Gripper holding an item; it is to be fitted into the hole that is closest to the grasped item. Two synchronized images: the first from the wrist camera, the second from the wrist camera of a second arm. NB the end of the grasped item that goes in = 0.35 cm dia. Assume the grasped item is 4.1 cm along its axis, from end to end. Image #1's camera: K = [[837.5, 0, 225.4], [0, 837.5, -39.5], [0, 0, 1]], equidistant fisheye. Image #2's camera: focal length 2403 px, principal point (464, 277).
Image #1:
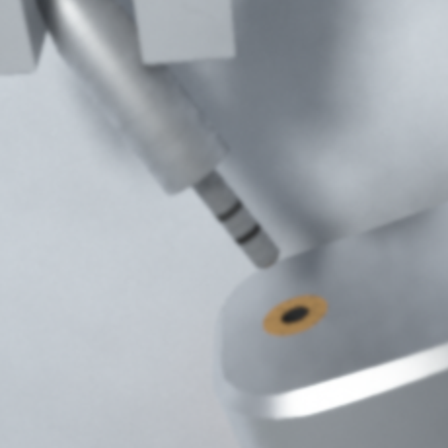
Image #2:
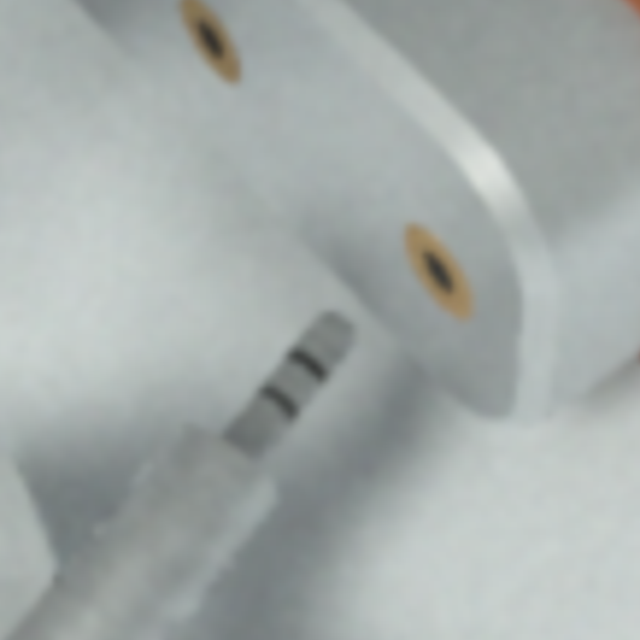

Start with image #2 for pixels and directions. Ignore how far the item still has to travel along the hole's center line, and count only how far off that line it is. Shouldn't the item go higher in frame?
No
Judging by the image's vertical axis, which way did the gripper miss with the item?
Up
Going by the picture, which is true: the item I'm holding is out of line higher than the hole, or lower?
higher
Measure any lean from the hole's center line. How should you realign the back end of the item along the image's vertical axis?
Tilt it up
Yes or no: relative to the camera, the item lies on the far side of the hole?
No
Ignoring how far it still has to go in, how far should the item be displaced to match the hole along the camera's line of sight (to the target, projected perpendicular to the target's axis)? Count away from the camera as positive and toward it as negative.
+1.7 mm
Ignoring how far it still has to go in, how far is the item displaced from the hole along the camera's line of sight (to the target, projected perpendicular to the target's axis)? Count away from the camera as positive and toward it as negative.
-1.7 mm
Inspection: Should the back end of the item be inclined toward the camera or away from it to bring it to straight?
The back end should be inclined 4.3° away from the camera.
